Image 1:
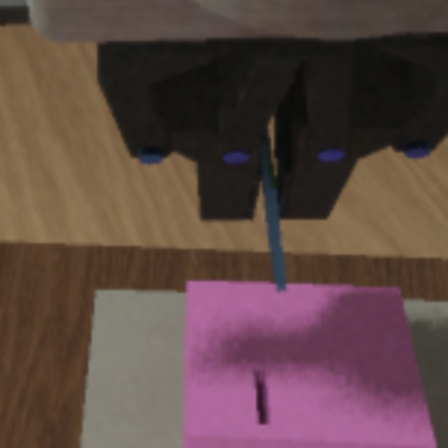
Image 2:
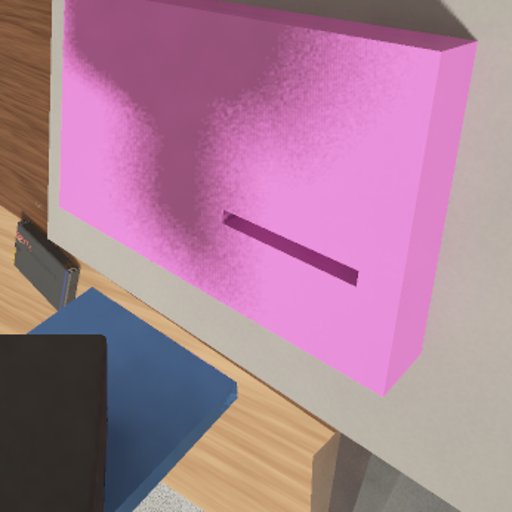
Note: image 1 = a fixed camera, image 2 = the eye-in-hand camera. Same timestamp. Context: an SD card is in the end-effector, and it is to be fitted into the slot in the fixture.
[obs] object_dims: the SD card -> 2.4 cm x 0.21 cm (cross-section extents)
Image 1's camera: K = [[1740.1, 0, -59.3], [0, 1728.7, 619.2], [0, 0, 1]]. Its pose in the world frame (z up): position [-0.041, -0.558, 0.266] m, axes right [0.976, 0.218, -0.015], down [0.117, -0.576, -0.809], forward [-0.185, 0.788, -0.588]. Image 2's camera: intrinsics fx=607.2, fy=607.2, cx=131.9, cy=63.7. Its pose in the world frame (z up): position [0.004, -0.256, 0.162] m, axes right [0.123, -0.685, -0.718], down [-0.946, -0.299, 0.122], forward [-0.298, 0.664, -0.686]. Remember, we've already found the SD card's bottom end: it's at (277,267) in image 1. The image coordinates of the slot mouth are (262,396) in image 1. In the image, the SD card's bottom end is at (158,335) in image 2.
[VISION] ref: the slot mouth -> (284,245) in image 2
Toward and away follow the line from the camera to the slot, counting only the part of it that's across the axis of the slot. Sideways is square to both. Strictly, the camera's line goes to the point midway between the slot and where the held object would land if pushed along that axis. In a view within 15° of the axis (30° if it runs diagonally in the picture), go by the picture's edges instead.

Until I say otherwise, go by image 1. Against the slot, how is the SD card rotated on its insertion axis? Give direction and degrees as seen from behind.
Anticlockwise 2°

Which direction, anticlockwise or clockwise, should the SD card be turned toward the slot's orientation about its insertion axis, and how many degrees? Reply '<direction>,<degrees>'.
clockwise,2

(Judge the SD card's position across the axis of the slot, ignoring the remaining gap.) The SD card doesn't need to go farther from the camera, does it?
Yes, it does.

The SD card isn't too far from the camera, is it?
No, it isn't.

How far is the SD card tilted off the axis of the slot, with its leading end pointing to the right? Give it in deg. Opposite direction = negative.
11

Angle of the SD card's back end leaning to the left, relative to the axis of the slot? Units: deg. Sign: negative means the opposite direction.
11

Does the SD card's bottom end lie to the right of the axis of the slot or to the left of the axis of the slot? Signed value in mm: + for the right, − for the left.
0.3
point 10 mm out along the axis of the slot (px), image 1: (266,355)
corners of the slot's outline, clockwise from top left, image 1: (254,370), (266,370), (270,424), (257,424)
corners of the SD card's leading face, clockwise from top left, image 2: (93,286), (238,381), (239,396), (95,298)
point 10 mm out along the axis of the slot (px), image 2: (247,267)
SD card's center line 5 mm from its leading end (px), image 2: (128,360)
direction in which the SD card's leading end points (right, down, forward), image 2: [0.71, -0.31, 0.63]
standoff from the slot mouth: 31.4 mm
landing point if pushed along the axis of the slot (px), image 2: (295,249)
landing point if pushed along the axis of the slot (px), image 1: (263,401)
